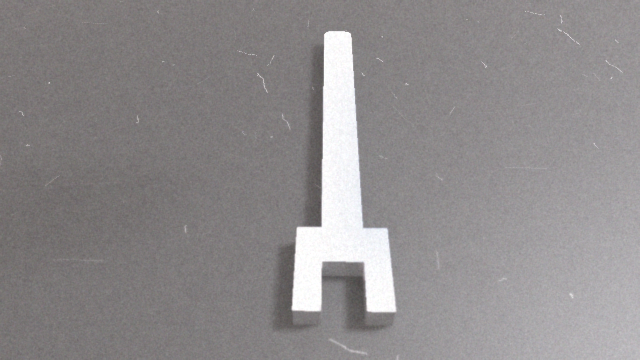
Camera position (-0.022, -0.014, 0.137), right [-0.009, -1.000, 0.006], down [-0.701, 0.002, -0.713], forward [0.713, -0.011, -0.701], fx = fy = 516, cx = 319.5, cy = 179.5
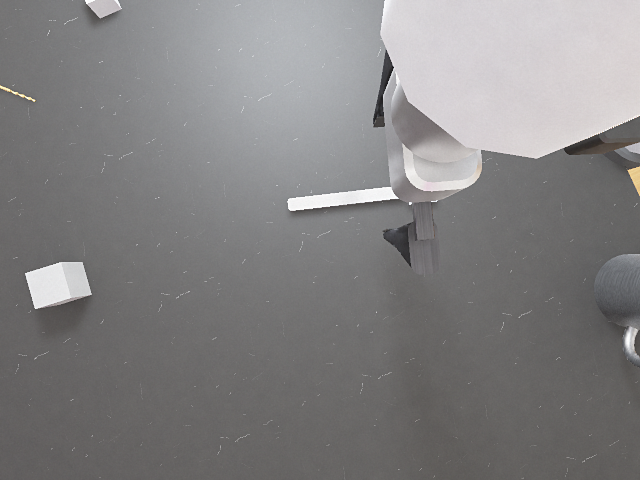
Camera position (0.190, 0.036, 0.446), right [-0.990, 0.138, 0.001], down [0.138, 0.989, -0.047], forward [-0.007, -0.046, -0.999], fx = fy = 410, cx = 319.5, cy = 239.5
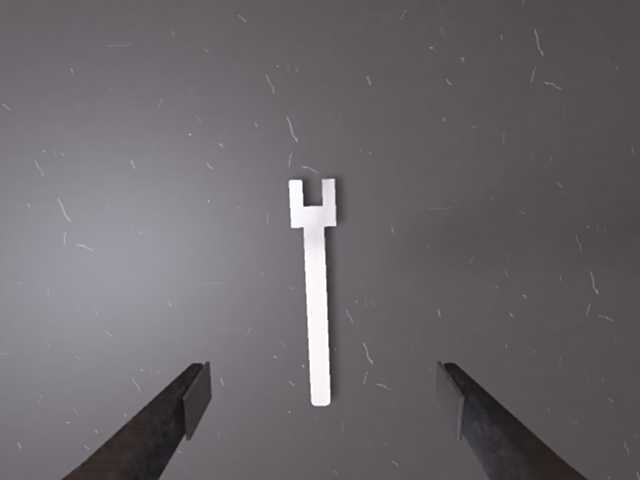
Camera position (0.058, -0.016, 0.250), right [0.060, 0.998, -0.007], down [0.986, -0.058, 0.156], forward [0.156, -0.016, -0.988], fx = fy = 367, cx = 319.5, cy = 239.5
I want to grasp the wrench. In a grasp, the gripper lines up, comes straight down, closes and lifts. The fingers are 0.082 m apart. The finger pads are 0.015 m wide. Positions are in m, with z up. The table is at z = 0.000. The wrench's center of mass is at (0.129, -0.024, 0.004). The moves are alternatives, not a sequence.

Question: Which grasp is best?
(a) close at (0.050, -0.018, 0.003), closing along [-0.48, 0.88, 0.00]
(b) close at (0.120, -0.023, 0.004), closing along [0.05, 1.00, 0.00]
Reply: (b)

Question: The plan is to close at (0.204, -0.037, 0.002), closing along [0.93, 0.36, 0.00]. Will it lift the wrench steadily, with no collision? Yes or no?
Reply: No

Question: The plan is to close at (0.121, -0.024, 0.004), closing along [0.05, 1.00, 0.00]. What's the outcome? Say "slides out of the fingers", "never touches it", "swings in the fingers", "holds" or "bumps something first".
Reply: holds
